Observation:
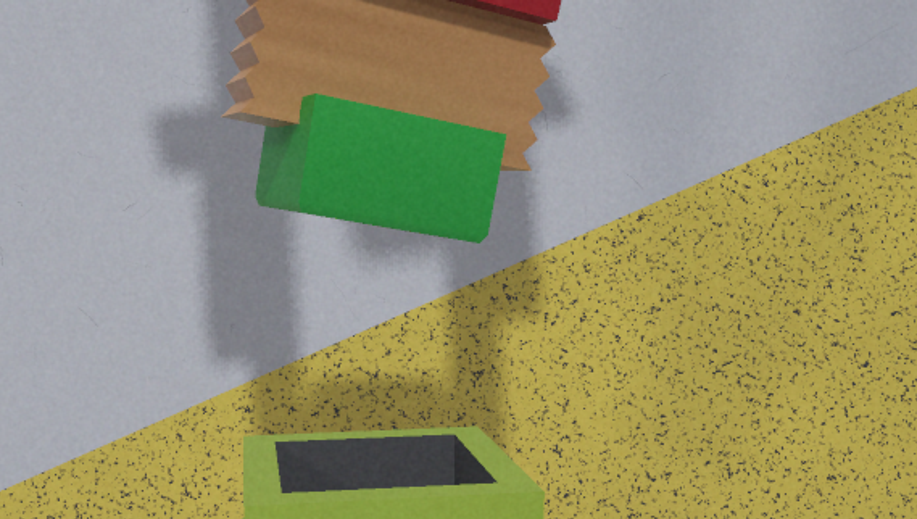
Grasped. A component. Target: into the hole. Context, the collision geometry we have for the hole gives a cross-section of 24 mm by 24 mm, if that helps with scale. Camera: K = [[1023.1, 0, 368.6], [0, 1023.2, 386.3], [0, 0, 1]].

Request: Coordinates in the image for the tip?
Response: x=363, y=223
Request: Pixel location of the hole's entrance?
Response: x=377, y=460
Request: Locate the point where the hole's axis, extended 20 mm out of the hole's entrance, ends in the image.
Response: x=375, y=295
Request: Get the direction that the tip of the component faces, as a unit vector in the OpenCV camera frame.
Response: [-0.17, 0.97, 0.15]
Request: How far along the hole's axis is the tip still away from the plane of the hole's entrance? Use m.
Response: 0.0282 m
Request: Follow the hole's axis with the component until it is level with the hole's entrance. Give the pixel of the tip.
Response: x=367, y=447
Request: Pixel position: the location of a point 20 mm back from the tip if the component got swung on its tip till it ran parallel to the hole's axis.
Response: x=361, y=53
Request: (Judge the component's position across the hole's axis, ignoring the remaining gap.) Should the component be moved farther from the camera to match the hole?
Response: No
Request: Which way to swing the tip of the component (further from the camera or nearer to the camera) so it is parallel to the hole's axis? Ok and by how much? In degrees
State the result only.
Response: further, 2°
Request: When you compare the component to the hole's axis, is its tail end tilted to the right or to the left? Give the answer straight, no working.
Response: right
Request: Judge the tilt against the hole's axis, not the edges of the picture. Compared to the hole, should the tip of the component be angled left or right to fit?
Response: Right.
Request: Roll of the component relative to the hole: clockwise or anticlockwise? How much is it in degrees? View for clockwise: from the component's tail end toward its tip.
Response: anticlockwise, 11°
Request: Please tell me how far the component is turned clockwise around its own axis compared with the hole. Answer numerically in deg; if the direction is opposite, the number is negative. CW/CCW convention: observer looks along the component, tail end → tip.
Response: -11
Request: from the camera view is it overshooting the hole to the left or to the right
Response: to the left
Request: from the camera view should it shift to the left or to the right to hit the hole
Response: to the right
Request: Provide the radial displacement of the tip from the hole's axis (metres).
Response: 0.0069 m
